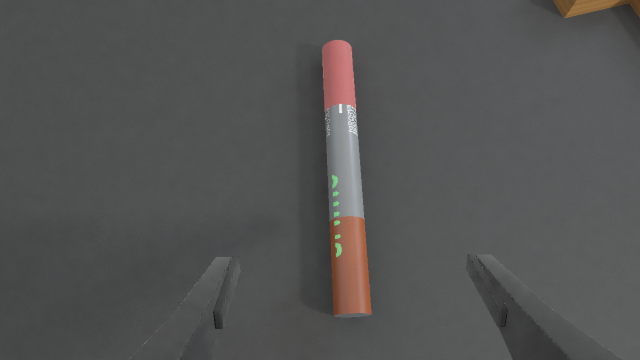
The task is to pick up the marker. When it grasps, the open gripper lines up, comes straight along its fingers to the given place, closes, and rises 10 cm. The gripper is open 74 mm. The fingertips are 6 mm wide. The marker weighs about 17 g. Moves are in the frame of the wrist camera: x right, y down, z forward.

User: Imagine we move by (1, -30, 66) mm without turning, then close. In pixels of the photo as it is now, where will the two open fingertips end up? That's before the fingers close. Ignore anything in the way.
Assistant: (267, 175) and (422, 173)

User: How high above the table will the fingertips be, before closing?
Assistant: 10 mm

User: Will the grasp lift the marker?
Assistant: Yes

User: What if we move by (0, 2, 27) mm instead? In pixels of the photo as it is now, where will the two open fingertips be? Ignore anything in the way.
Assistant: (252, 256) and (442, 254)

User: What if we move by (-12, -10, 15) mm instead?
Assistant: (215, 227) and (420, 225)

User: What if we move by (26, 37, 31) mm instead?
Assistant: (320, 341) and (506, 340)

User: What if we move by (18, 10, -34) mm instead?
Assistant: (288, 331) and (585, 328)

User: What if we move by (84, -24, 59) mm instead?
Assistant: (446, 187) and (607, 186)

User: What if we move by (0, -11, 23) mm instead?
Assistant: (250, 223) and (446, 221)

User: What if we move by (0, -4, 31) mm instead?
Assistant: (254, 238) and (440, 237)
